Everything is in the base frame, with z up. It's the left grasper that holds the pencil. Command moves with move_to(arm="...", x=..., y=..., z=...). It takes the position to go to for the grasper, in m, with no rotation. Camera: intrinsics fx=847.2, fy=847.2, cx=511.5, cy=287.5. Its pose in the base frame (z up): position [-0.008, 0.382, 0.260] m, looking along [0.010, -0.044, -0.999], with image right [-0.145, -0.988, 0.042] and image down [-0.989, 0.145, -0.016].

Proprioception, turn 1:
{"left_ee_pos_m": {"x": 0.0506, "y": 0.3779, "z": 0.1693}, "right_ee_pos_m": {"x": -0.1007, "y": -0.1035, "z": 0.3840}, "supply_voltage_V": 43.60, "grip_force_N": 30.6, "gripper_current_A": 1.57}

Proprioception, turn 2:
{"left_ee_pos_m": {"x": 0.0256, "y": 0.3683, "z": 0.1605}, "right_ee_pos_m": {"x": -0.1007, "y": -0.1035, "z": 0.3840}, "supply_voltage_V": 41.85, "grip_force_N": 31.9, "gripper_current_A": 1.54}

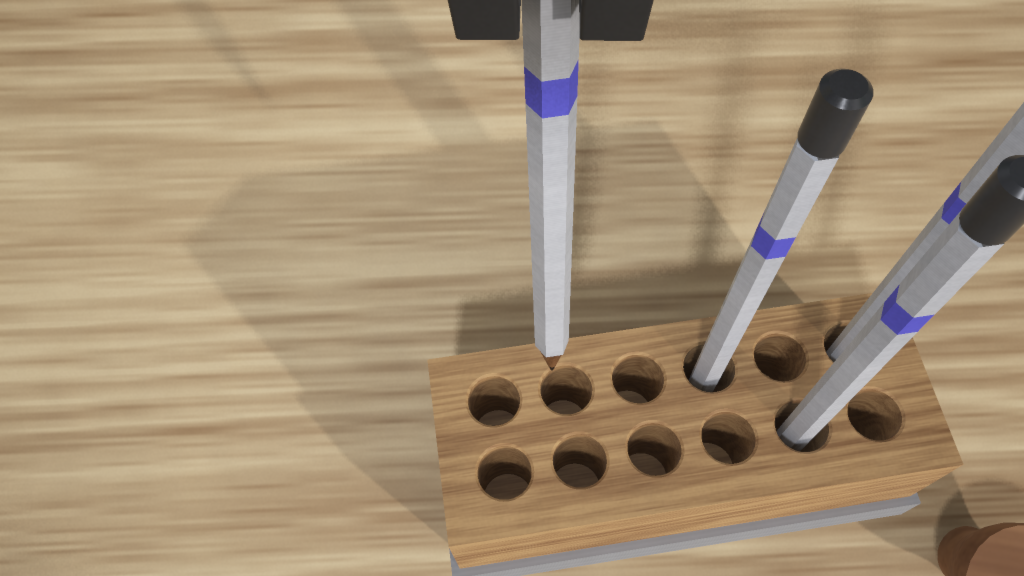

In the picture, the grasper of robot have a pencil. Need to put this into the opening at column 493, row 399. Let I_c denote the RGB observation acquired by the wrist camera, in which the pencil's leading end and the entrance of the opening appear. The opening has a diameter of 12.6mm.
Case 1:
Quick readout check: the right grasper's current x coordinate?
-0.1007 m
